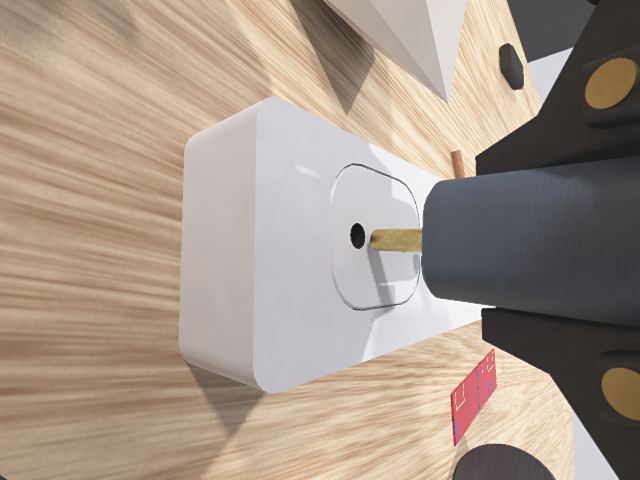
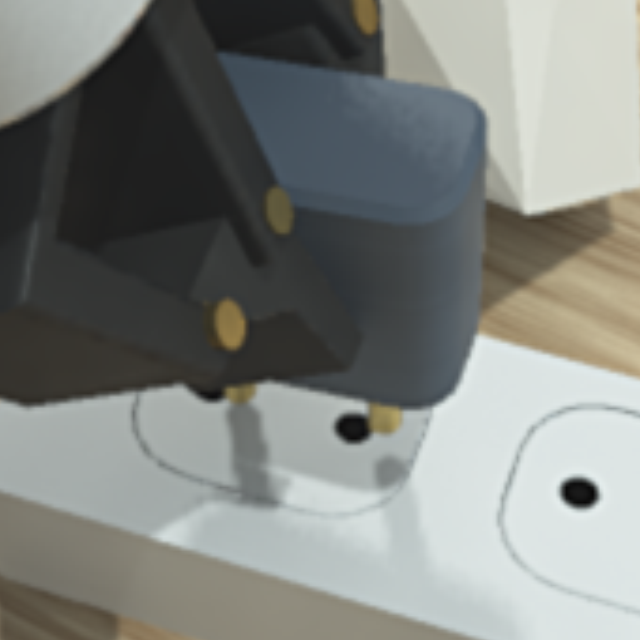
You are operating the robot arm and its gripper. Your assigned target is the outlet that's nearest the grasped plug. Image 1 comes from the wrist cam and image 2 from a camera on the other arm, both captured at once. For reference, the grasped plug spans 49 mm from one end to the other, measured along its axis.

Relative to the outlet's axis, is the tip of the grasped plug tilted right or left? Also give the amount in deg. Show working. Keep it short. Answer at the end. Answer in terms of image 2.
Tip at (311, 407)
30 mm back along its center line: (297, 249)
If it were straight, that would be at (327, 241)
The difference has a component of 28.9 px left
At about 9.0 px/mm, that's 28.9 / 9.0 = 3.2 mm
Its tail end leans asin(3.2 / 30) = 6° that way, so its tip points right
Answer: Right, 6°
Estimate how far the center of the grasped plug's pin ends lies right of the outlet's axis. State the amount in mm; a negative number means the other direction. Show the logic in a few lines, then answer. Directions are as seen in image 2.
Tip at (311, 407), outlet at (282, 407)
Gap along the axis ≈ 2.2 mm
Pushed straight in, it lands at (310, 418)
Its miss has a component of 29.1 px right
Scale that way ≈ 7.87 px/mm
Offset = 29.1 / 7.87 = 3.7 mm
Answer: 3.7
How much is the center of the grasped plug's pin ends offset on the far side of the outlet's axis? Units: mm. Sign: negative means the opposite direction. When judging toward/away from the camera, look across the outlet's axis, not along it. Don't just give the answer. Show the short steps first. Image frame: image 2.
Image 2: tip at (311, 407), outlet at (282, 407)
Image 1: tip at (401, 241), outlet at (383, 239)
Let g be the gap along the axis, d the offset away from image 2's camera, and s the offset to the right in image 2
s ≈ 3.7 mm
In image 2 it looks 0.2 mm out along the axis: 0.61 g + 0.79 d - 0.01 s = 0.2
In image 1 it looks 3.9 mm out along the axis: 0.86 g - 0.08 d + 0.5 s = 3.9
Solving: g = 2.3 mm, d = -1.4 mm
Answer: -1.4
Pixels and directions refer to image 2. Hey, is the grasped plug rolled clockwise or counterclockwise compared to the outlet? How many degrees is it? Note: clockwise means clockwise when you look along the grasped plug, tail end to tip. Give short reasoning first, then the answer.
Across its tip, its midline runs from (225, 389) to (401, 426)
Matched to the outlet, that would run from (225, 387) to (400, 427)
So it's rolled about 1° counterclockwise
Answer: Counterclockwise, 1°
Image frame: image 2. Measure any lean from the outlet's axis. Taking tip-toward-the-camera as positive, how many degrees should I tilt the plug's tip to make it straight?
2 degrees
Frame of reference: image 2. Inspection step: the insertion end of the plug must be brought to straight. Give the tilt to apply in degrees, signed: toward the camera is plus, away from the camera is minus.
2°
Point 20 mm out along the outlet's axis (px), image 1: (481, 232)
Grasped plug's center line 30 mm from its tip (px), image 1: (565, 244)
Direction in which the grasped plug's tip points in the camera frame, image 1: [-0.69, -0.02, 0.73]
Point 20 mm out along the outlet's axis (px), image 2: (289, 302)
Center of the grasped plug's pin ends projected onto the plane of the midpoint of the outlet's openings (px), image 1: (392, 242)
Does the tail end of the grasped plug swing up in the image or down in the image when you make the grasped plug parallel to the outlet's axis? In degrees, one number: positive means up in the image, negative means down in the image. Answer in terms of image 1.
3
